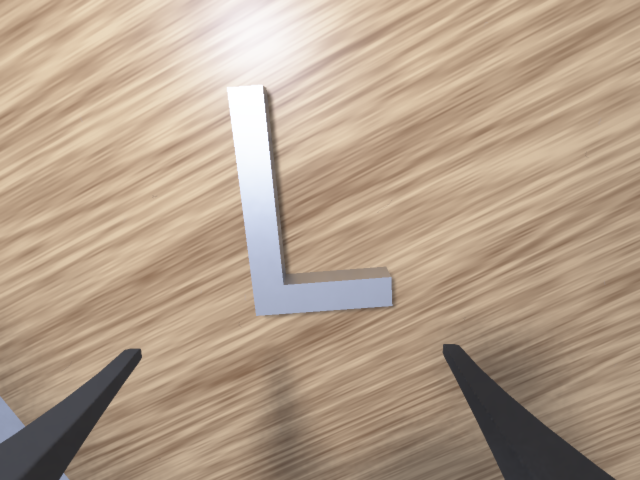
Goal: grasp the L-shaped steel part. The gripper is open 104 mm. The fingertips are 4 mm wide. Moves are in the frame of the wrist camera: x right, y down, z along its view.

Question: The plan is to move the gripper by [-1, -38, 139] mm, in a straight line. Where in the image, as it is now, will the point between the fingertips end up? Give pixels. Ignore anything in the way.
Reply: [304, 241]

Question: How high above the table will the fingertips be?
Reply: 43 mm

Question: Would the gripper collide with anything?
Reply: No
